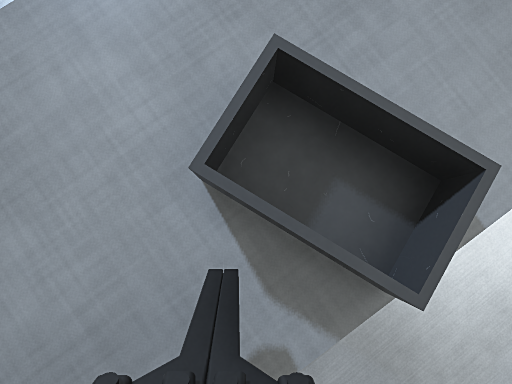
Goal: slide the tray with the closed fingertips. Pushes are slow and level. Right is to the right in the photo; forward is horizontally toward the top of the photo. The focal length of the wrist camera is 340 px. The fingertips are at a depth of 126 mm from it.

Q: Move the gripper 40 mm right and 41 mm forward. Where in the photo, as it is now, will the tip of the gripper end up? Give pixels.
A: (328, 180)

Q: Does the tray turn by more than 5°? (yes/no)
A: no
